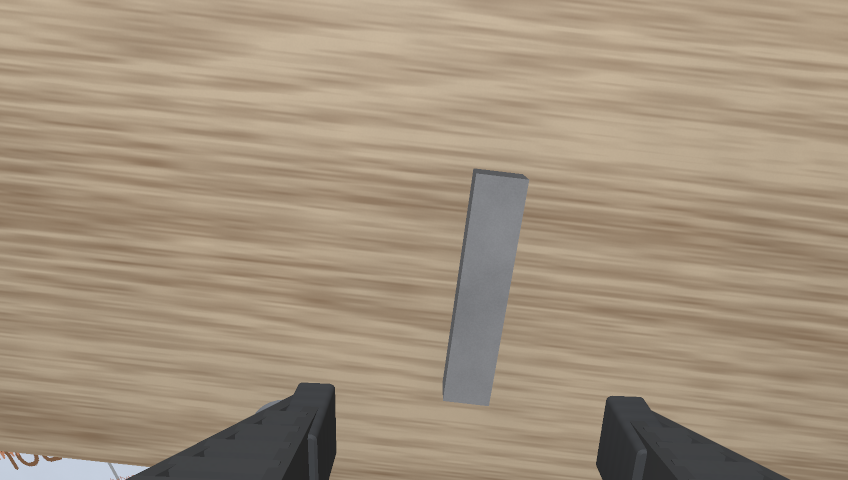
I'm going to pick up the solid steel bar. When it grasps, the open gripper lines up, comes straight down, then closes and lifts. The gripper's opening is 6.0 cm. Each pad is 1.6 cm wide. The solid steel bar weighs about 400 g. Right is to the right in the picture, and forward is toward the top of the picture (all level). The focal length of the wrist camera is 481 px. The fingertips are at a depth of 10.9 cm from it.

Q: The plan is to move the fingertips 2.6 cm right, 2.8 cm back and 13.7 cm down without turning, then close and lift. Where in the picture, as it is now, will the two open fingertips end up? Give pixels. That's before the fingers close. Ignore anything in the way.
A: [441, 297] and [557, 301]

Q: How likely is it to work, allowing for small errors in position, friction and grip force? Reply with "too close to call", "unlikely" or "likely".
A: likely

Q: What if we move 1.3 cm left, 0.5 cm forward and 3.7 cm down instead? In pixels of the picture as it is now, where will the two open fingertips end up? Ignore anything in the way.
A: [317, 325] and [518, 333]

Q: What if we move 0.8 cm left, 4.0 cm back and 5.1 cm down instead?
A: [349, 424] and [519, 432]

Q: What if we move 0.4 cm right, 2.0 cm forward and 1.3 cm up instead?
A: [338, 375] and [656, 388]

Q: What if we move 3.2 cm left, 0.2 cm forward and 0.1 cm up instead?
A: [192, 413] and [456, 424]

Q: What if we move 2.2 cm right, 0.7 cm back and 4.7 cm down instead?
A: [433, 346] and [619, 354]

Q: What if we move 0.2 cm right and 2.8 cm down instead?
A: [362, 357] and [575, 366]

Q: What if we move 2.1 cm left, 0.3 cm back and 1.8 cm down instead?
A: [272, 384] and [497, 393]
